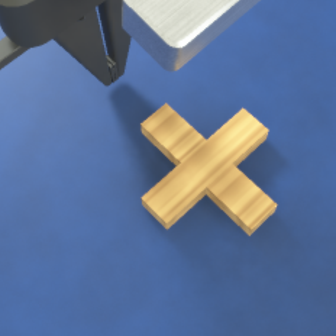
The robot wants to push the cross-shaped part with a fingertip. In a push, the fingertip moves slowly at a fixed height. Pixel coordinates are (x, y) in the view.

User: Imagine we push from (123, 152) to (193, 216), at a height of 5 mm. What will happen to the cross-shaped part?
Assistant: It slides, and turns counterclockwise by about 35° (seen from above).
